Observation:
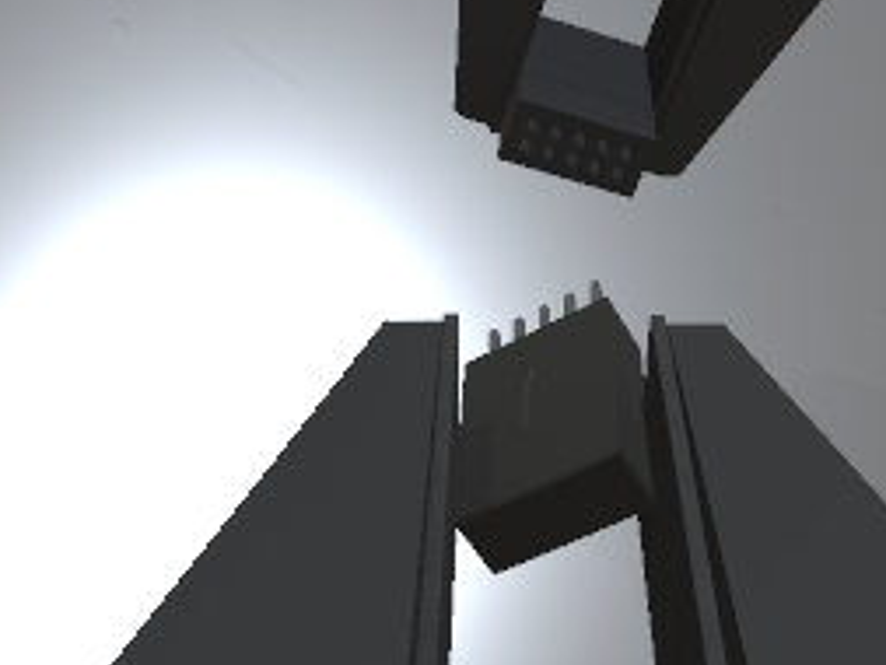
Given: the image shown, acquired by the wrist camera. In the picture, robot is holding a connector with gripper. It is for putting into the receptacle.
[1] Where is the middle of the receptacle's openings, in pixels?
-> (576, 149)
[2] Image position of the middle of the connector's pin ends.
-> (551, 319)
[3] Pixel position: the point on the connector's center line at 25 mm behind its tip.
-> (554, 493)
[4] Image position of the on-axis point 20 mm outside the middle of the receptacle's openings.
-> (578, 254)
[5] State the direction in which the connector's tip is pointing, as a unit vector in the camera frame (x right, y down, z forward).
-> [0.02, -0.37, 0.93]
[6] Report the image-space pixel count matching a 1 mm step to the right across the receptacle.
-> 9.7
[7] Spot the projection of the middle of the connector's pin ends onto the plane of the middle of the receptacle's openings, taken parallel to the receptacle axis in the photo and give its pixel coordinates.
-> (553, 174)
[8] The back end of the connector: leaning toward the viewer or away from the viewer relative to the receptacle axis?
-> toward
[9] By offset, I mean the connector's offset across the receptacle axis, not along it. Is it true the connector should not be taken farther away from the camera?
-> Yes
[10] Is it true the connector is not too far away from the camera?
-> No
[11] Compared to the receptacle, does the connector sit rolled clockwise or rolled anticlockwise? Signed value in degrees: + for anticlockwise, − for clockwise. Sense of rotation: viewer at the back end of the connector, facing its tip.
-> 48
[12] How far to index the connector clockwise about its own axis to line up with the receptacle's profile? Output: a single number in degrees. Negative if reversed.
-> 48
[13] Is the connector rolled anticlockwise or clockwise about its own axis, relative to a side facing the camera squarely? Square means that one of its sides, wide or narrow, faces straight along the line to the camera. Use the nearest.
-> anticlockwise
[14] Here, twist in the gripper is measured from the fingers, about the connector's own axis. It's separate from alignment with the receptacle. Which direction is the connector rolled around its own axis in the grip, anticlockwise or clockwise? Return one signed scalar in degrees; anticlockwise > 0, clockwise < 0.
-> 31
